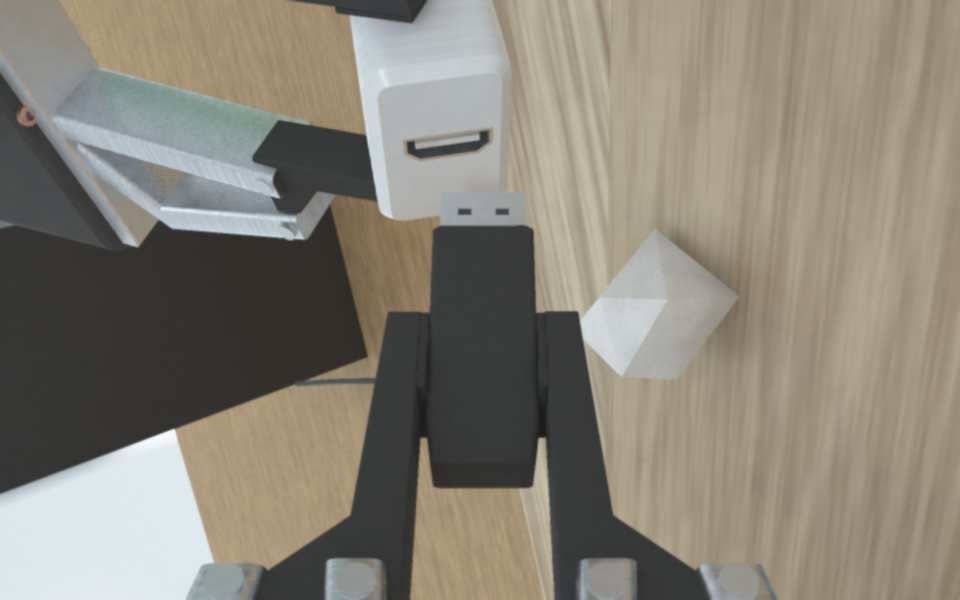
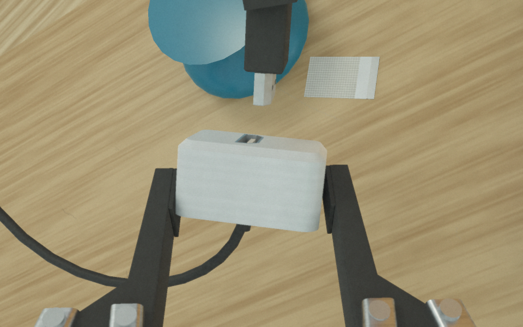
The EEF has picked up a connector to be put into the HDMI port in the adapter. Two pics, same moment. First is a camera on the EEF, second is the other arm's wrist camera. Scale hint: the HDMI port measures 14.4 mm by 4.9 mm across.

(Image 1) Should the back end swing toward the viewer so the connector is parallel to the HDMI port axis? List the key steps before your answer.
If it were straight, the connector would be seen about 52° from end-on
It's seen about 51° from end-on
Its back end leans 52 - 51 = 1° toward the viewer, so its tip points away from the viewer
Final answer: no
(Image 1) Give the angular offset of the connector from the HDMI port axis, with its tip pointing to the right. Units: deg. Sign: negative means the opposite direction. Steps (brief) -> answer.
Tip at (483,199)
30 mm back along its center line: (483,354)
If it were straight, that would be at (521,352)
The difference has a component of 37.5 px to the left
At about 6.58 px/mm, that's 37.5 / 6.58 = 5.7 mm
Its back end leans asin(5.7 / 30) = 11° that way, so its tip points to the right
Final answer: +11
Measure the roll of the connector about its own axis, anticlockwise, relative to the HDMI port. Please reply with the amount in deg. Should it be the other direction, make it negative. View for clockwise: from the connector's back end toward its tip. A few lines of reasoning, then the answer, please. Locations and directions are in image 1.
Across its tip, its midline runs from (442,200) to (525,199)
Matched to the HDMI port, that would run from (442,199) to (525,200)
So it's rolled about 1° anticlockwise
Final answer: +1
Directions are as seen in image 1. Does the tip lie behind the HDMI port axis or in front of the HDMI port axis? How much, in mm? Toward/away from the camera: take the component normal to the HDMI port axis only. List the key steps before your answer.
Image 1: tip at (483,199), HDMI port at (448,145)
Image 2: tip at (264,99), HDMI port at (250,139)
Let g be the gap along the axis, d the offset away from image 1's camera, and s the offset to the right in image 1
s ≈ 3.6 mm
In image 1 it looks 10.2 mm out along the axis: 0.75 g + 0.66 d - 0.01 s = 10.2
In image 2 it looks 3.1 mm across the axis (right is positive): 1.0 d + 0.01 s = 3.1
Solving: g = 11.0 mm, d = 3.1 mm
Final answer: behind, 3.1 mm
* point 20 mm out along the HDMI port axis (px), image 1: (469,237)
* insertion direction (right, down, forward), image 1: [-0.19, -0.83, 0.53]
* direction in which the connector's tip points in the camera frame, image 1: [0.00, -0.84, 0.54]
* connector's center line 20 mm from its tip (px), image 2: (269,25)
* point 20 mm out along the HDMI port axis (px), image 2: (256,65)
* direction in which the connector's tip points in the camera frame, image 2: [-0.05, 0.92, 0.39]
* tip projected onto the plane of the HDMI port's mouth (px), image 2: (261,137)
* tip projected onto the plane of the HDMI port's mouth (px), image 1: (471,151)
